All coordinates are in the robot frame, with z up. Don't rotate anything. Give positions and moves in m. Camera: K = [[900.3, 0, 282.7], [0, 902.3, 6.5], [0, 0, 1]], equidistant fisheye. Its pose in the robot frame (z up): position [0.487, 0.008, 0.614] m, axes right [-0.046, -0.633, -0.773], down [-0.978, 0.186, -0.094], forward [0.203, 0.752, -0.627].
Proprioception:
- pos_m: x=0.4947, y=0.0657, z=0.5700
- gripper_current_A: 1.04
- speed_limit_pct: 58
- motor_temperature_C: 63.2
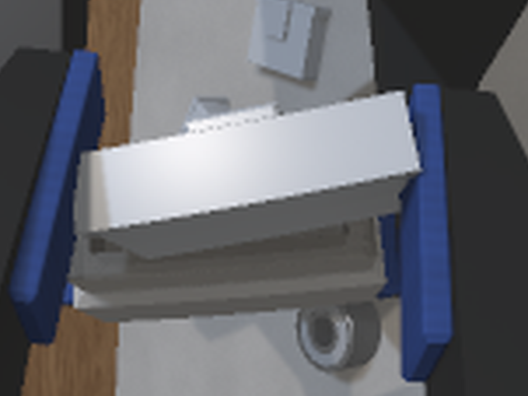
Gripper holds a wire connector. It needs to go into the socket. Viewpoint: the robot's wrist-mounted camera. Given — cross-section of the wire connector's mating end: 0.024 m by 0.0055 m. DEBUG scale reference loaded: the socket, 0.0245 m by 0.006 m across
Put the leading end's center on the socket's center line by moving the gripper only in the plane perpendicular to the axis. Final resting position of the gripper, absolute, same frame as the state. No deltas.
x=0.4947, y=0.0689, z=0.5739
